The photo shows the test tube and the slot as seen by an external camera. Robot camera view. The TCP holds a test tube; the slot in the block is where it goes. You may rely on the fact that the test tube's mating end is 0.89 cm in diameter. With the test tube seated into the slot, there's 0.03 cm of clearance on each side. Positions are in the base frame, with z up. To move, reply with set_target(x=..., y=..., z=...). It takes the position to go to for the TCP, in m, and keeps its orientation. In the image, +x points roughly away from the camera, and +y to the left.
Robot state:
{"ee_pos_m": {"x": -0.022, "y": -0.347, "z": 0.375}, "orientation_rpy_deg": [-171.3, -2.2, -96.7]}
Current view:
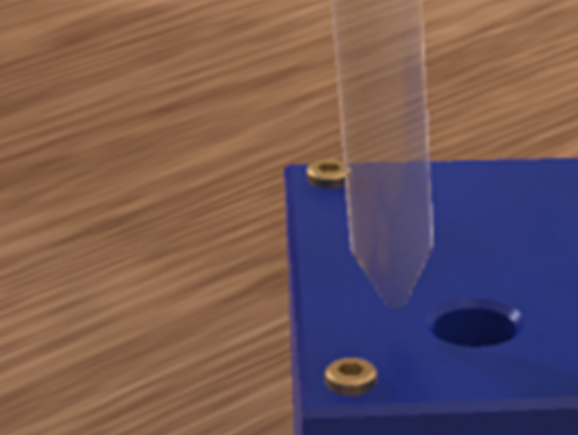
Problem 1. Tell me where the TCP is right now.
{"x": -0.022, "y": -0.347, "z": 0.375}

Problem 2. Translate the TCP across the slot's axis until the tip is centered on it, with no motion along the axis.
set_target(x=-0.021, y=-0.356, z=0.375)
